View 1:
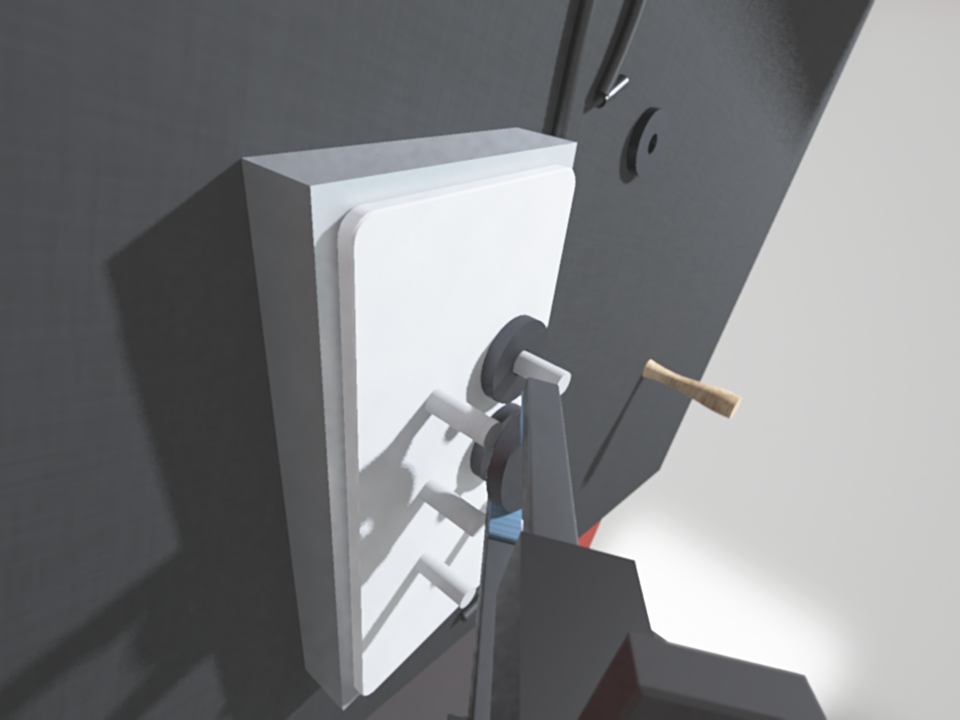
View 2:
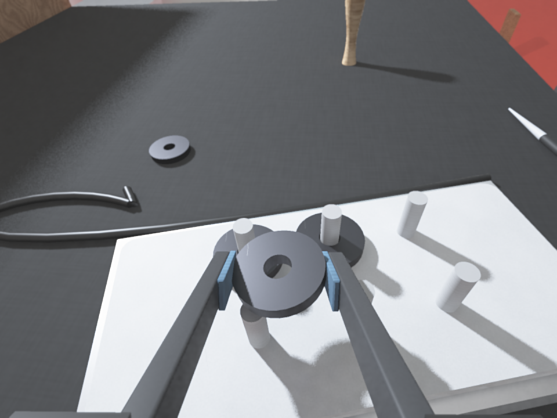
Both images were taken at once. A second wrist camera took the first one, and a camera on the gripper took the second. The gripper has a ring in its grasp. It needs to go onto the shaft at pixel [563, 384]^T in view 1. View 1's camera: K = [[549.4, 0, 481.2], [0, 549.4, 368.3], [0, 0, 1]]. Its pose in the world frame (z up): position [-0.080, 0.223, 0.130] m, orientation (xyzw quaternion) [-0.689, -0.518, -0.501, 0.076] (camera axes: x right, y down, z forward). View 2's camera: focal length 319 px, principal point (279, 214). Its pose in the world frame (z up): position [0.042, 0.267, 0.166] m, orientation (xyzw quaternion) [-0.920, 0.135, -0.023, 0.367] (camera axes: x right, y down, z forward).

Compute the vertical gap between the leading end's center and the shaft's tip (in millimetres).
3.7
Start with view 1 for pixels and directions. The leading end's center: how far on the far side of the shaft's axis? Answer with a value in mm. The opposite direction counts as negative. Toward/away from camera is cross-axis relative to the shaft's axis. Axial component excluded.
-16.1
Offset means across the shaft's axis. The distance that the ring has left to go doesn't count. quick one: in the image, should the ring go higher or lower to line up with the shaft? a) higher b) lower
a
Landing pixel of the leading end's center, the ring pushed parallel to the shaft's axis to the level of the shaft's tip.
(507, 449)
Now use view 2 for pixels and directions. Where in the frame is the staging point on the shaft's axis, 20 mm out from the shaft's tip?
(235, 193)
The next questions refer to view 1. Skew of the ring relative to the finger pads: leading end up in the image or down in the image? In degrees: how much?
Hard to tell from this view: probably between 13° up and 21° down. I'd look again from closer, or from another side.
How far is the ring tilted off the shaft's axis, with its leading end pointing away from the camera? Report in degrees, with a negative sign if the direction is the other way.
2
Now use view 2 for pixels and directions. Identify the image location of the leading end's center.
(280, 275)
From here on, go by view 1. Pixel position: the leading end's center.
(516, 455)
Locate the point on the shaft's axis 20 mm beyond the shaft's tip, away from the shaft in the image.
(612, 408)
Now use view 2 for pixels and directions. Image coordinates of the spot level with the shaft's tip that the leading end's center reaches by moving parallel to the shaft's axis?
(280, 280)
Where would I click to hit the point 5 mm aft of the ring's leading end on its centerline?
(277, 267)
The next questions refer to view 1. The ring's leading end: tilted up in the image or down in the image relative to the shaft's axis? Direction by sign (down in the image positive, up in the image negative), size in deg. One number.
7
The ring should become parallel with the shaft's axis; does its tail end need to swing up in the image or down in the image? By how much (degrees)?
7° down
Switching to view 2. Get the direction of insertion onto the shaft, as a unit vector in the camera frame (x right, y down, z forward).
[0.06, 0.68, 0.73]
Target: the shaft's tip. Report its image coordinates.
(242, 225)
